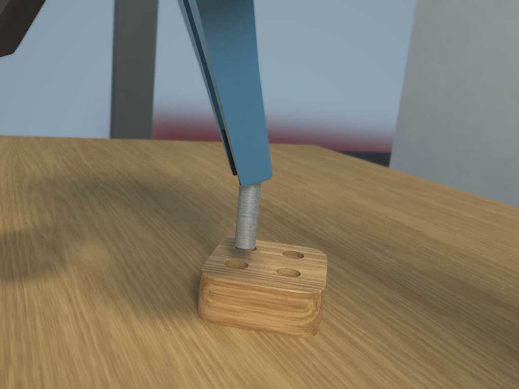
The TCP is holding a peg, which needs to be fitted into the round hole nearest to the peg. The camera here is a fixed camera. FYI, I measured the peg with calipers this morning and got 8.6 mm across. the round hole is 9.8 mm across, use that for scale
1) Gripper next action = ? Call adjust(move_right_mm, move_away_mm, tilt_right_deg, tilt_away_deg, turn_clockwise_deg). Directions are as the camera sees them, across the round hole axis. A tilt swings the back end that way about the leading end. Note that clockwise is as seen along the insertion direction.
adjust(-2.7, -0.8, 1, -6, 0)
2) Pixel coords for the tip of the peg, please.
(244, 248)
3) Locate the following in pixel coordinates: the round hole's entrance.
(236, 264)
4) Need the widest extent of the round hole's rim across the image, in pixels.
24
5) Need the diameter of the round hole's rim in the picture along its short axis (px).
9
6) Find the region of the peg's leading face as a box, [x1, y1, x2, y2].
[236, 246, 252, 250]
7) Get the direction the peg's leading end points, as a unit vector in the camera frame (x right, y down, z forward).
[-0.09, 0.99, 0.13]
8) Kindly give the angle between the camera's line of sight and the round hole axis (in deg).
68.4
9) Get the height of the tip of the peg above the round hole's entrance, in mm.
7
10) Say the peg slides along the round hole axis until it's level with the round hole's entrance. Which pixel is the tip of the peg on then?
(243, 264)
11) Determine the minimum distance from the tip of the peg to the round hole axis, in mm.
3
